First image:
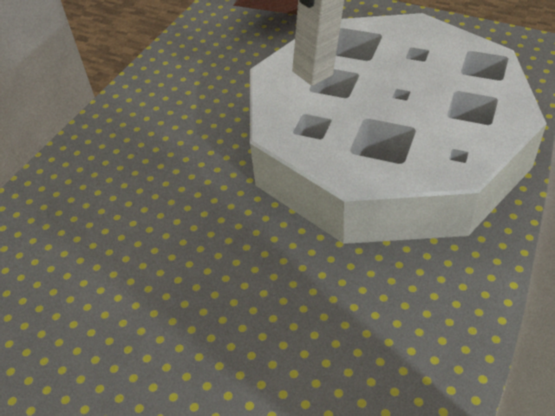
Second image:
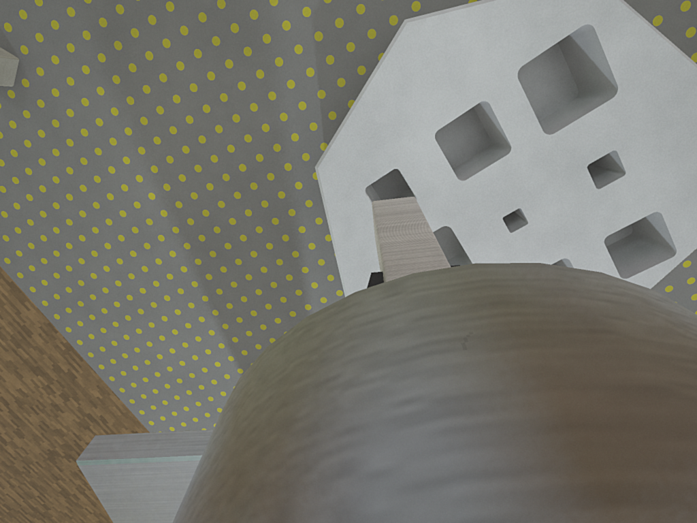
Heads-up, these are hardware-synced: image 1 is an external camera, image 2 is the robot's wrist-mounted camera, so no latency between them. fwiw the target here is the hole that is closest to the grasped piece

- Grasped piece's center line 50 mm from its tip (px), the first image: (320, 7)
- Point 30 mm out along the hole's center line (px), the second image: (392, 207)

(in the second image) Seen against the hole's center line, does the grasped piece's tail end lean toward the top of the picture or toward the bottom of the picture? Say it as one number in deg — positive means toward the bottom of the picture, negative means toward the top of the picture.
5

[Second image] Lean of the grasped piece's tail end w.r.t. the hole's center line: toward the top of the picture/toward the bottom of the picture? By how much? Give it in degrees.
Down, 5°
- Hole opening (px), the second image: (390, 194)
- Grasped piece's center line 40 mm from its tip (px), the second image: (406, 257)
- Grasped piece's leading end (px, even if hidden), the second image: (394, 218)
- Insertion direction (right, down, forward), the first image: [0.06, 0.66, 0.75]

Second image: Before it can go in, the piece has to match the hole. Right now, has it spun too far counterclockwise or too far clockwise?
clockwise

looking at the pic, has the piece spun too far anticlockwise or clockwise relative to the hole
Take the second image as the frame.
clockwise
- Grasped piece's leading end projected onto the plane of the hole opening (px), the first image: (314, 126)

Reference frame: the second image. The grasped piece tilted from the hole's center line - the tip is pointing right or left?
Left

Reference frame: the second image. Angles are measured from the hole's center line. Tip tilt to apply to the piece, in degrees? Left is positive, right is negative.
-5°
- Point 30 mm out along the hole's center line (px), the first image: (311, 92)
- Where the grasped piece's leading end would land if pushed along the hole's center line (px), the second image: (391, 196)
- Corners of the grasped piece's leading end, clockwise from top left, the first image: (293, 71), (313, 61), (331, 75), (311, 86)
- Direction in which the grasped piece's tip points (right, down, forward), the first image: [-0.06, 0.64, 0.77]
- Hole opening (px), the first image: (312, 126)
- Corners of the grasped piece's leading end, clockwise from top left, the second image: (373, 202), (413, 197), (414, 234), (376, 238)
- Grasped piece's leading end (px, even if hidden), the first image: (312, 73)
